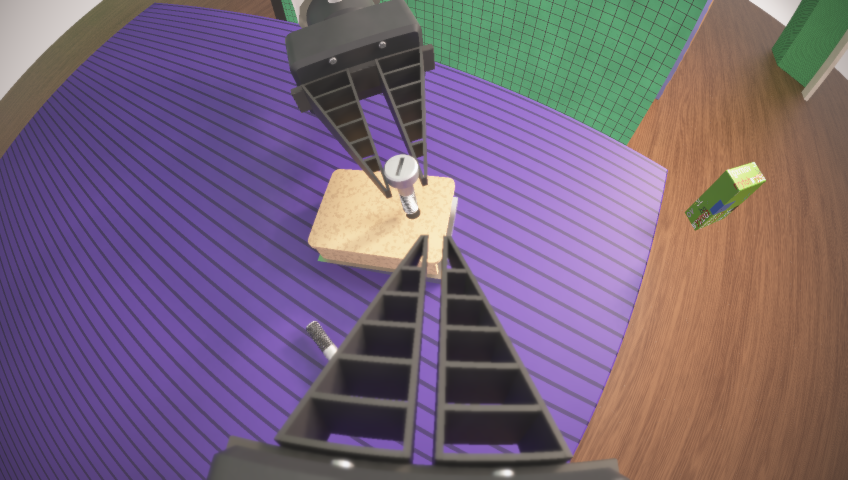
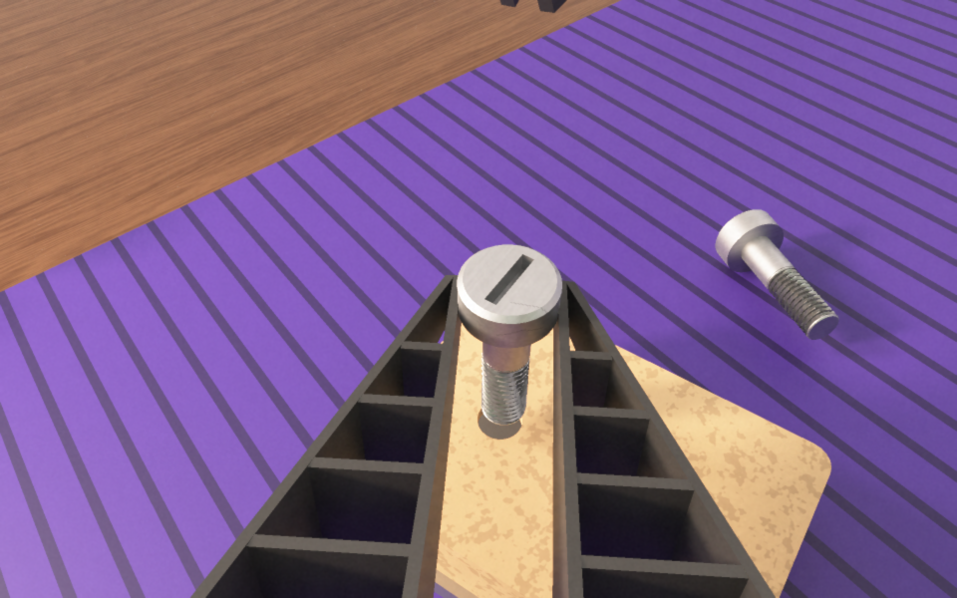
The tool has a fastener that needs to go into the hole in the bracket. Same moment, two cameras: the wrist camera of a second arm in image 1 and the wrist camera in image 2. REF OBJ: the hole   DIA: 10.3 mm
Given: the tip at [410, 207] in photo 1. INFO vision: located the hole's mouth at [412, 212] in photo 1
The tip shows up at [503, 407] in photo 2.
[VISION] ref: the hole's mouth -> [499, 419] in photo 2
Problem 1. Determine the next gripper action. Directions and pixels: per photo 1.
Shift the fastener 0.7 mm to the right. Then push it straight in.
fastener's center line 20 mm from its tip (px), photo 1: [406, 190]
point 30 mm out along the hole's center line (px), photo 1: [406, 186]
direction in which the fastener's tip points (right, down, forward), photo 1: [0.11, 0.45, 0.89]
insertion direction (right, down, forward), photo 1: [0.11, 0.44, 0.89]
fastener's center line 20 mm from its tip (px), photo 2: [506, 353]
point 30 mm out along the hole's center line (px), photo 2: [503, 339]
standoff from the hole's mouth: 5.8 mm
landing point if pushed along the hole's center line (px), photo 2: [502, 420]
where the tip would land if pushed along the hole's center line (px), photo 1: [411, 212]
